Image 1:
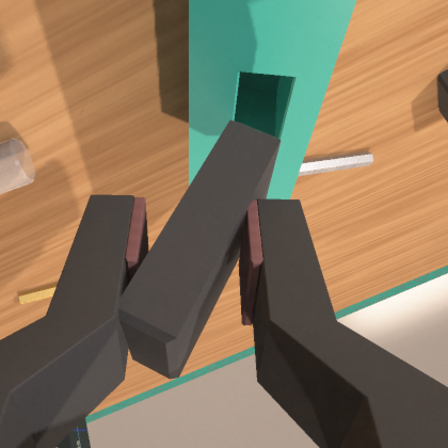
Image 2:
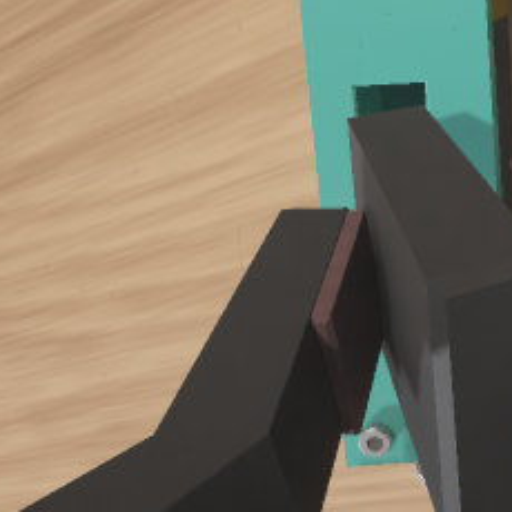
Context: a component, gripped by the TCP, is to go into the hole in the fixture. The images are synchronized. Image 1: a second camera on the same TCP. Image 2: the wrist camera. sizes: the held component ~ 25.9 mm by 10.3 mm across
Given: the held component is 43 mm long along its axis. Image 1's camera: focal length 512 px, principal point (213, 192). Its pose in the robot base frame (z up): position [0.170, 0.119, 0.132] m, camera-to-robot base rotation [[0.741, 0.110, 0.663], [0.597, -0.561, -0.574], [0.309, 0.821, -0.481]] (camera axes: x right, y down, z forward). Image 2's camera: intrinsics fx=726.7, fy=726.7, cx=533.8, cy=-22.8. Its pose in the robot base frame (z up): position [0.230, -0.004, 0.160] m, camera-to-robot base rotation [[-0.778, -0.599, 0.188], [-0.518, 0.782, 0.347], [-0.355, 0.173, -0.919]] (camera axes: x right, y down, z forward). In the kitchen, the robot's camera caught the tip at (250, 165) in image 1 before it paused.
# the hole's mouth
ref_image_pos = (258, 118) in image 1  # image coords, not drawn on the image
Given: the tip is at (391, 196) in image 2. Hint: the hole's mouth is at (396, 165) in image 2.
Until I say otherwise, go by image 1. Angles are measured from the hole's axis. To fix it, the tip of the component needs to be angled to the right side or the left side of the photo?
It needs to be angled to the left side.
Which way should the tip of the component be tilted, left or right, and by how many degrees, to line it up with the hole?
Left, 21 degrees
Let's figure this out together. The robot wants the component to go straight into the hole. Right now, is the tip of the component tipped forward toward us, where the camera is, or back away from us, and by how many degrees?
Back away from us, 3 degrees.
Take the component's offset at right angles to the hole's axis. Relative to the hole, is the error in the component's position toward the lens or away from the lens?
Away from the lens
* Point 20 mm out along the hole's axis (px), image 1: (254, 196)
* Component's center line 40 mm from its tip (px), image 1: (155, 337)
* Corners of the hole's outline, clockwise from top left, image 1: (239, 73), (293, 78), (274, 155), (230, 150)
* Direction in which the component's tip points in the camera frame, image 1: [0.44, -0.75, 0.49]
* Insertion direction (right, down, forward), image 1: [0.09, -0.85, 0.52]
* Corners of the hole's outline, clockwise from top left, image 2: (354, 86), (424, 82), (436, 240), (369, 244)
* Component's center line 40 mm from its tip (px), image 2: (487, 386)
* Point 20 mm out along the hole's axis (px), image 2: (373, 230)
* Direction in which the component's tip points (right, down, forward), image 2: [-0.39, -0.15, 0.91]
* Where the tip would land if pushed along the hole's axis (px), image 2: (403, 160)
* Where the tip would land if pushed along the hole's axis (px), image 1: (253, 119)
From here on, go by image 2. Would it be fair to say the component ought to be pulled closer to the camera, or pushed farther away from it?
pushed
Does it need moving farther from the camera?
Yes.
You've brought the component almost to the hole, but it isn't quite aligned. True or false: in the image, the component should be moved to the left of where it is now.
True
